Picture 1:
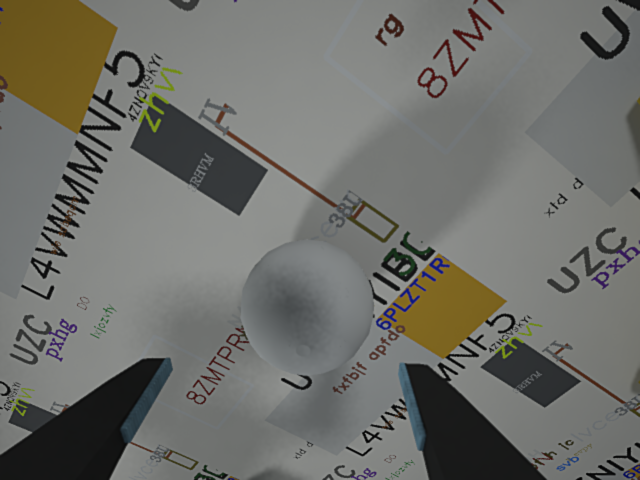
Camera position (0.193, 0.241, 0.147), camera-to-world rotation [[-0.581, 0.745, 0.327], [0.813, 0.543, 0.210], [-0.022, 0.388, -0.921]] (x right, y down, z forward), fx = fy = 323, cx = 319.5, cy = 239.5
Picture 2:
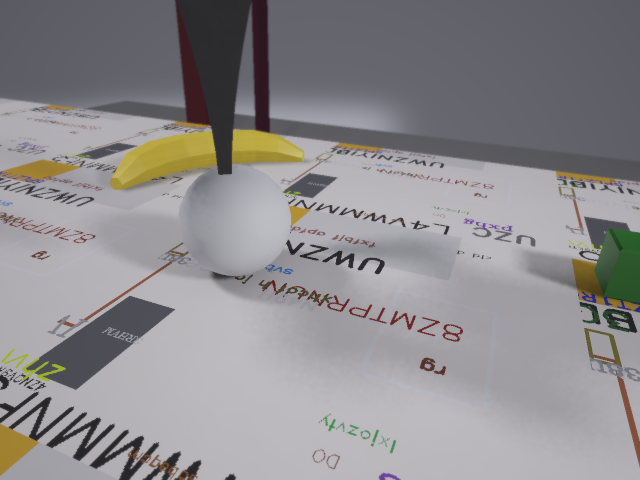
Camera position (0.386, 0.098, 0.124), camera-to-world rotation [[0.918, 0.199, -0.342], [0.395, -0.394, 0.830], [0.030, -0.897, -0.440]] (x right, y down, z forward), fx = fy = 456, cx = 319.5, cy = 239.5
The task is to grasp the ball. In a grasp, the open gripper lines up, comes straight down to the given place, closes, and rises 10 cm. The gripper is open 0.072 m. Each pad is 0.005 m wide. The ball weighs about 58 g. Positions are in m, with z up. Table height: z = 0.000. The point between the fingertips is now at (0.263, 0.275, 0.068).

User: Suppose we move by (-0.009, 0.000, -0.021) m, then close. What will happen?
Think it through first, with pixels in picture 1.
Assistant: Open fingertips: (208, 306) and (403, 310)
Their height above the table: 0.047 m
Way in: clear.
The fingers overlap it by 0.008 m from their tips.
They meet a corner or a slope.
That's too steep for friction to hold.
Answer: It slips out of the fingers as they lift.
